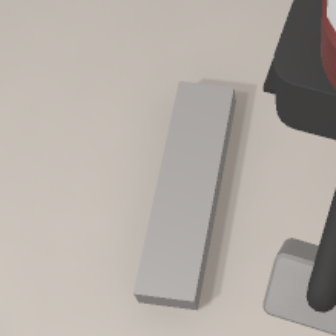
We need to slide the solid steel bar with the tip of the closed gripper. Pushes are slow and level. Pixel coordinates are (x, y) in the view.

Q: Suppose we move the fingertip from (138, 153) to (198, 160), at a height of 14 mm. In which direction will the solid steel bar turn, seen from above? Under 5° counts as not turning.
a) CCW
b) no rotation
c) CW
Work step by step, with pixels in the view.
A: In the view, it goes mostly right.
The center of mass is at (188, 191).
The push's line passes above the center of mass.
Pushing right, above the center of mass, turns it clockwise.
Answer: c
